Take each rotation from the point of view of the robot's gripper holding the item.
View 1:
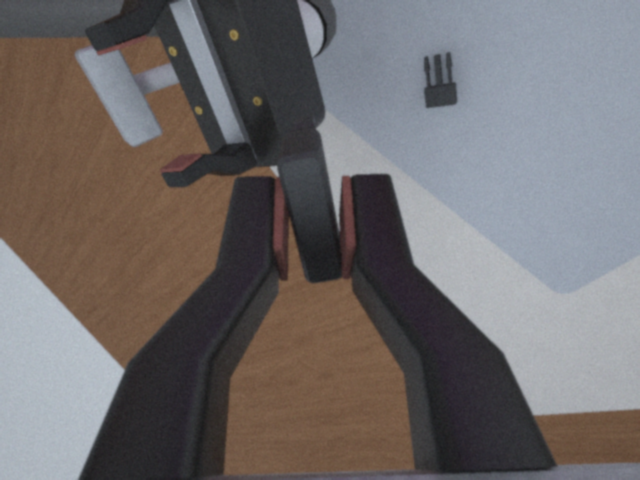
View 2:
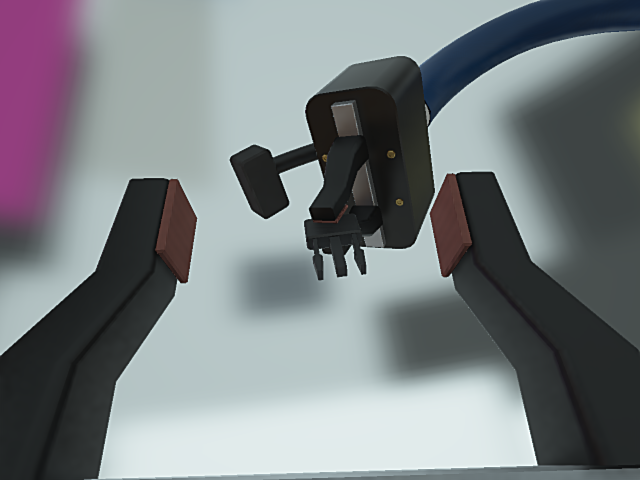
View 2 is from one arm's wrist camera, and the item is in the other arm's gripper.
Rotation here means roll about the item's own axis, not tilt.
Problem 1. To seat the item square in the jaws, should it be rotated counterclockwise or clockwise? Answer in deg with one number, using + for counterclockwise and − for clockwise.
-10
